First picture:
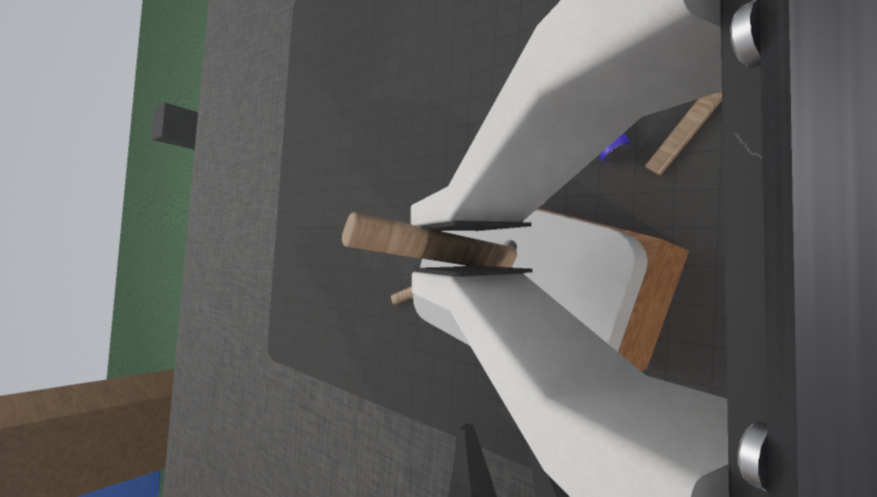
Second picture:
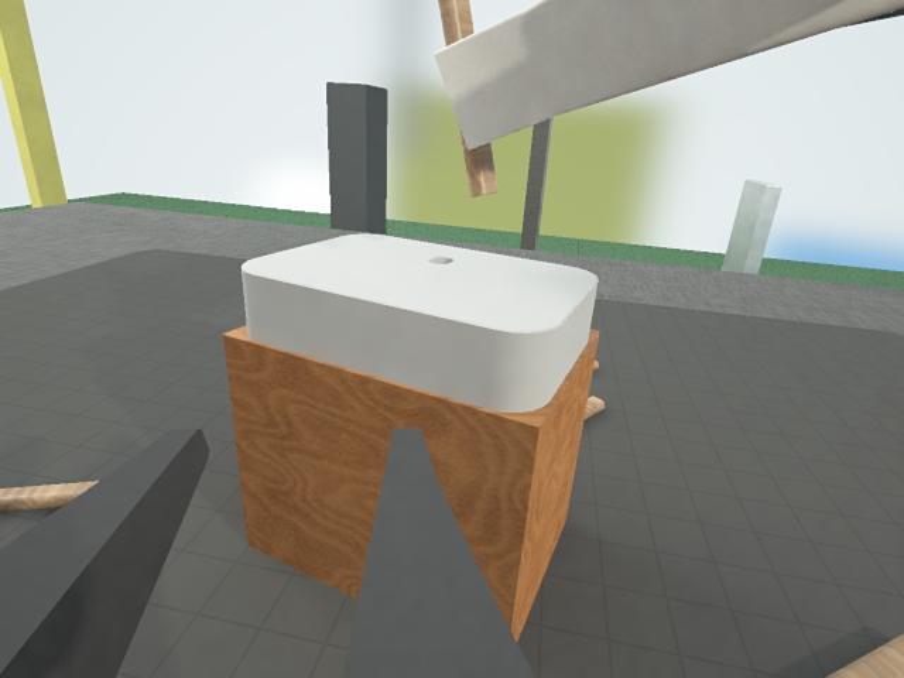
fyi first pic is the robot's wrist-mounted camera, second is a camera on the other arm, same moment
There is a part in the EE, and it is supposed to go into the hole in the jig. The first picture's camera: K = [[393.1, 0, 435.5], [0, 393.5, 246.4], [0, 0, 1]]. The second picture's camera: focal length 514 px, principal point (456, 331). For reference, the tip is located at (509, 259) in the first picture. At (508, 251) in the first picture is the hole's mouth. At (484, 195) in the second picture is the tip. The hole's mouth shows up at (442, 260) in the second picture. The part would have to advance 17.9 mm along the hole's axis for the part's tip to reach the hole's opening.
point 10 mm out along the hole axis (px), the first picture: (493, 249)
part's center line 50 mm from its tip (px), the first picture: (354, 230)
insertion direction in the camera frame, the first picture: [0.63, 0.06, 0.77]
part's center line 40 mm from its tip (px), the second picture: (455, 12)
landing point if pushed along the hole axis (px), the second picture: (479, 266)
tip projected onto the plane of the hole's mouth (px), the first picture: (535, 261)
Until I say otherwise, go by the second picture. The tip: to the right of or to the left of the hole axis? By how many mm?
right, 9.6 mm
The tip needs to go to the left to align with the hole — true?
yes
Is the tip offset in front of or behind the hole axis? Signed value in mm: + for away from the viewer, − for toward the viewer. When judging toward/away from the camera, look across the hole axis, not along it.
-4.6
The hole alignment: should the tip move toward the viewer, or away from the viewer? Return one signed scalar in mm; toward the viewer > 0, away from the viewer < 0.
-4.6
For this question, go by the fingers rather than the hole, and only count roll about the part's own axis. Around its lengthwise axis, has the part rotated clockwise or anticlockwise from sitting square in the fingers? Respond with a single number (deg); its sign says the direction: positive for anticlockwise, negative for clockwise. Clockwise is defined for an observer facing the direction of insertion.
-30
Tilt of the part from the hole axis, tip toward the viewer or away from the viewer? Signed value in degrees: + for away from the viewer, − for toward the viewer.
-7
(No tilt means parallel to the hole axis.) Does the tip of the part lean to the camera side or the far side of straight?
It leans to the camera side, by 7°.
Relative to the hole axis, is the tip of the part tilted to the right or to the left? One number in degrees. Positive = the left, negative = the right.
-14
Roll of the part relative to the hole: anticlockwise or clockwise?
clockwise
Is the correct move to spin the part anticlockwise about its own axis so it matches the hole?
yes
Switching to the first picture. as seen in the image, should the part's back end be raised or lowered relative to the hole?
it should be lowered.
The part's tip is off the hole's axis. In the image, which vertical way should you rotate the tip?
Up
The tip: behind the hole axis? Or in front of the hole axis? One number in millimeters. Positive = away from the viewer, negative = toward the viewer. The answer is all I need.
-10.4
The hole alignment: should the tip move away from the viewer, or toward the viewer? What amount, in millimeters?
away, 10.4 mm
